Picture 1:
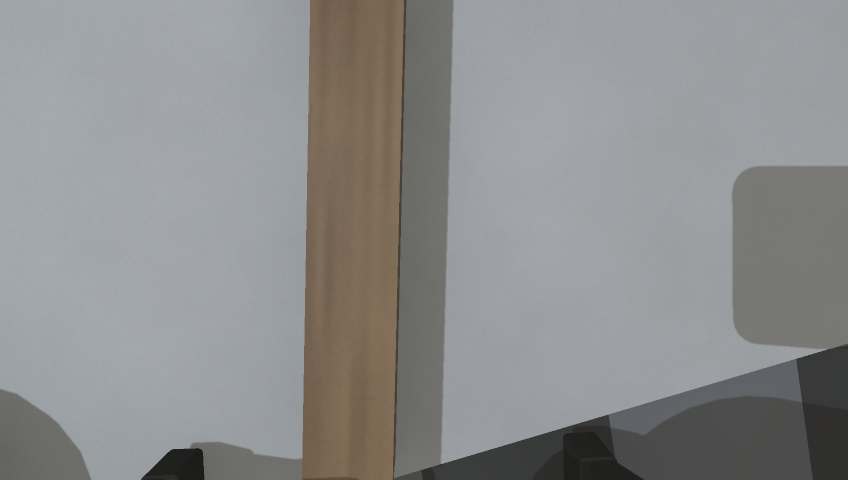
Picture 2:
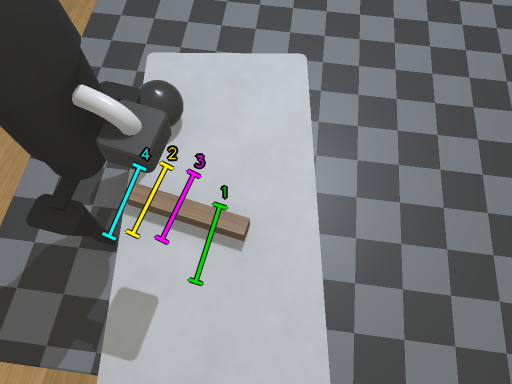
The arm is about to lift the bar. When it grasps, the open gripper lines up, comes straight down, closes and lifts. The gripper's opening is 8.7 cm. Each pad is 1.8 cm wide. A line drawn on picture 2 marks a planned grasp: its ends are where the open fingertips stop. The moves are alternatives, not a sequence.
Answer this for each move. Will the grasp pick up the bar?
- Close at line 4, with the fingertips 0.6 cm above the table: Yes
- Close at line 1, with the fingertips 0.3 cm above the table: Yes
